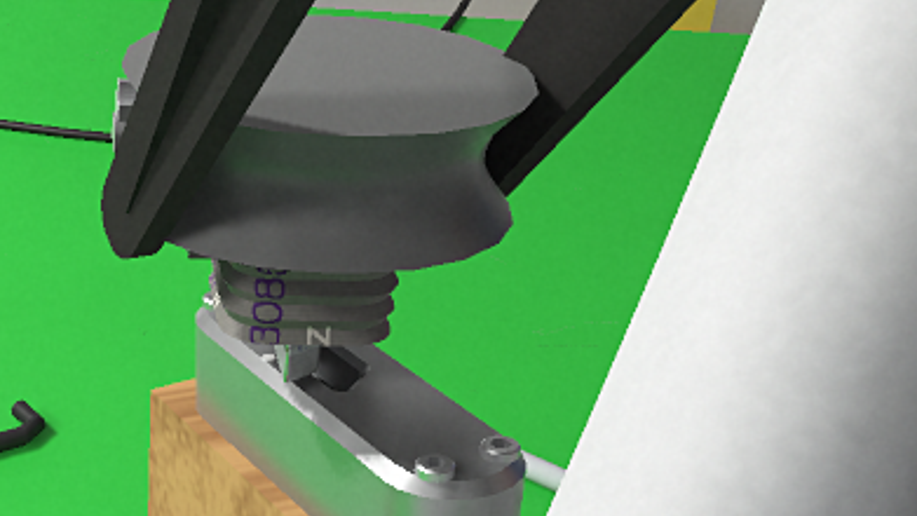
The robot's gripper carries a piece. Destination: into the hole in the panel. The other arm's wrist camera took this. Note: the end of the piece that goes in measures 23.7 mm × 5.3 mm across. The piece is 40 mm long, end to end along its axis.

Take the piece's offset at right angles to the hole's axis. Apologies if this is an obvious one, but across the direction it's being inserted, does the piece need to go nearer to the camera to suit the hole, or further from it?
further
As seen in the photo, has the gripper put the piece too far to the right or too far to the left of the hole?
It has put it too far to the left.
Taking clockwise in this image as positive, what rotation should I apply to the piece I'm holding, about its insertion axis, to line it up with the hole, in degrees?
-23°
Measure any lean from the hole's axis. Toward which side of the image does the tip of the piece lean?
Left
